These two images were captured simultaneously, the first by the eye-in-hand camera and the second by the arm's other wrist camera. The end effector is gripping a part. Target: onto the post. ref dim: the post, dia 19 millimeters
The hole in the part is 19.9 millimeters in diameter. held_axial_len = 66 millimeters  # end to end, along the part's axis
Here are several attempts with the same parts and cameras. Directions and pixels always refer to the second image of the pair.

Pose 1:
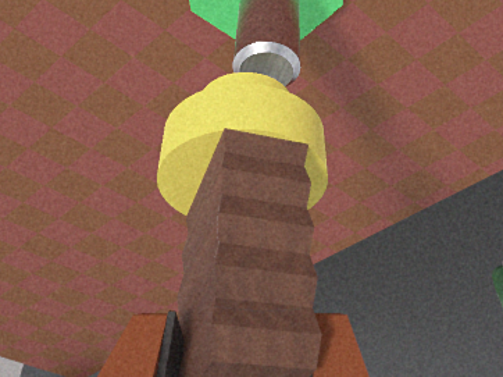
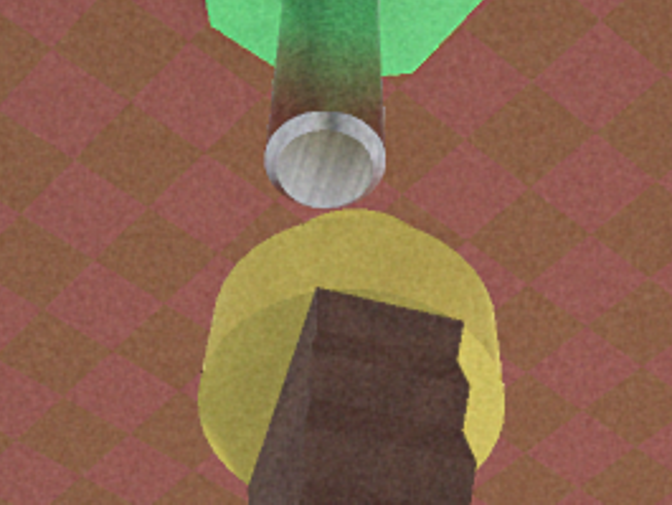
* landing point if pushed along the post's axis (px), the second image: [355, 194]

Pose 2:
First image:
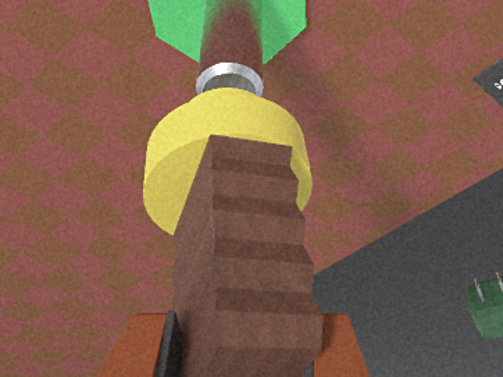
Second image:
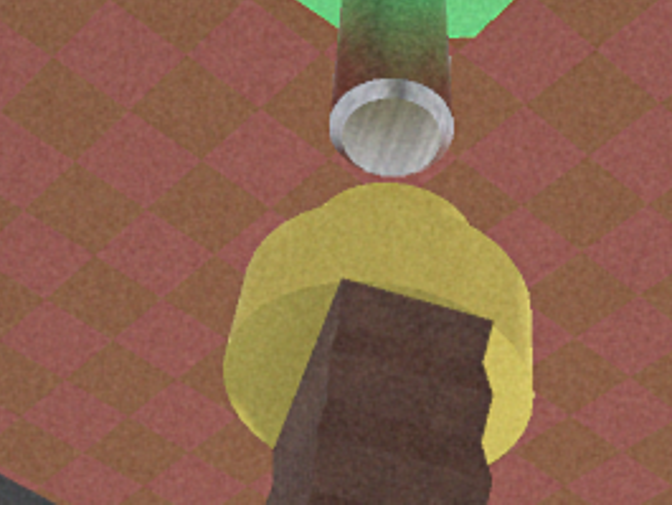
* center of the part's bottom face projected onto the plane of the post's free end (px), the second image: [394, 163]
